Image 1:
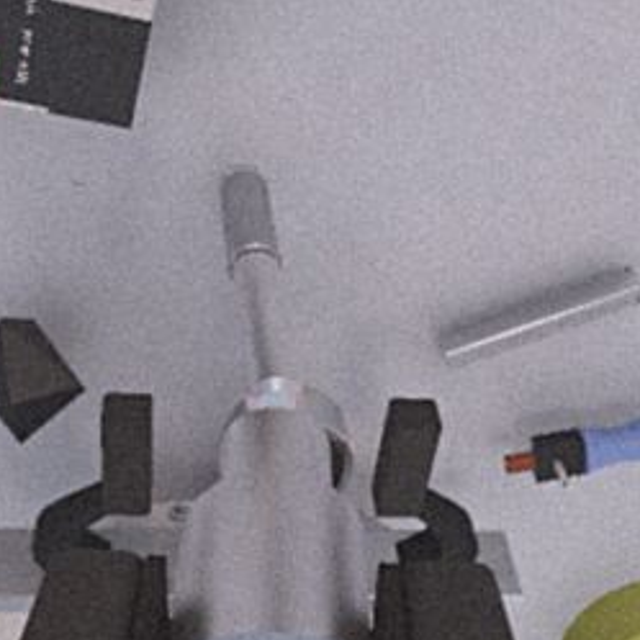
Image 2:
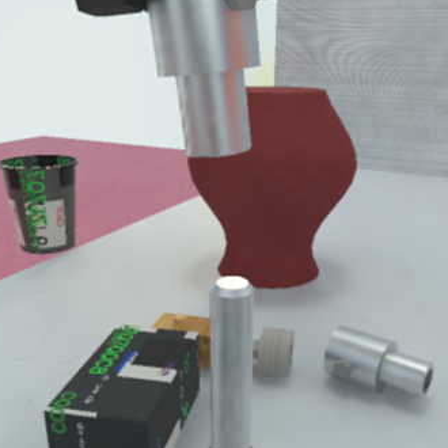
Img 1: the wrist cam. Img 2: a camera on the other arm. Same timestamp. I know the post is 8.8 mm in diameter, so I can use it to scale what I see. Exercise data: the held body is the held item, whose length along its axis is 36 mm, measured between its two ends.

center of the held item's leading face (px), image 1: (275, 448)
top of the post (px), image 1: (276, 406)
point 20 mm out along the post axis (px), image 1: (290, 501)
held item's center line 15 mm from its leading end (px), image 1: (272, 538)
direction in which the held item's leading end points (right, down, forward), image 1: [0.02, -0.51, 0.86]
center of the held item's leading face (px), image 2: (218, 151)
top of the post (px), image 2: (232, 282)
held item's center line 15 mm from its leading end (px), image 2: (209, 72)
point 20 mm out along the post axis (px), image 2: (232, 181)
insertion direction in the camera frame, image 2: [-0.01, 0.93, 0.37]
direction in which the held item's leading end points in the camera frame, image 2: [0.10, 0.93, 0.36]
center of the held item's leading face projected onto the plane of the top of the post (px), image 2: (218, 260)
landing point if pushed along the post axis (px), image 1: (260, 339)

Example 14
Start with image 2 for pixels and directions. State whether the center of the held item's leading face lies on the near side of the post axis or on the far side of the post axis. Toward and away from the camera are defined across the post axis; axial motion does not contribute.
far side

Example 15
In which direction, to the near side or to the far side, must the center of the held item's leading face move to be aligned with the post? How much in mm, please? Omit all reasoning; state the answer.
12.2 mm to the near side

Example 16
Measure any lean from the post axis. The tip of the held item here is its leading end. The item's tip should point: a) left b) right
a
